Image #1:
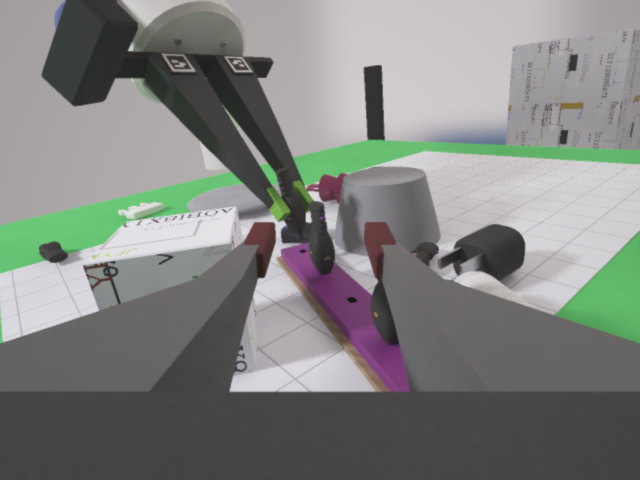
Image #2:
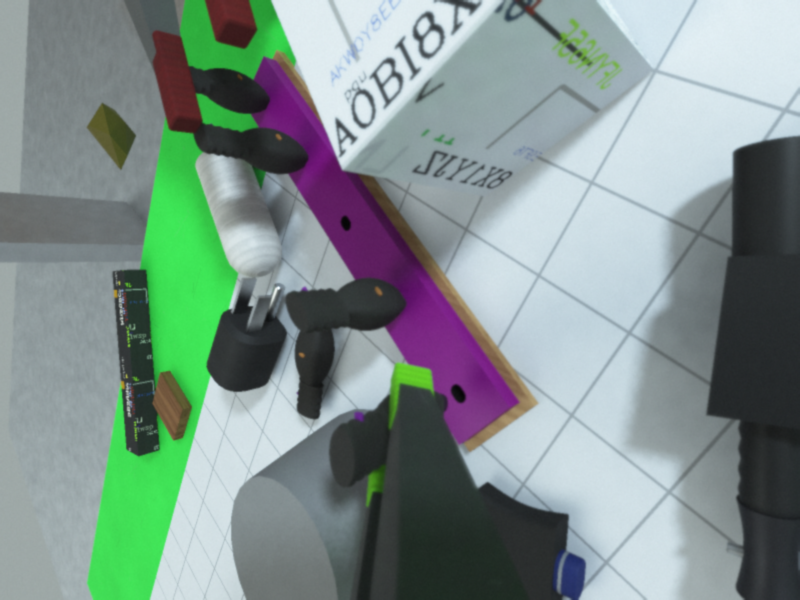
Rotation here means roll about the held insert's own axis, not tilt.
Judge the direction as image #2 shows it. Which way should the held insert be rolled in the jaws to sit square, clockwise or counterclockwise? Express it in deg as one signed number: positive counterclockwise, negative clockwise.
-23
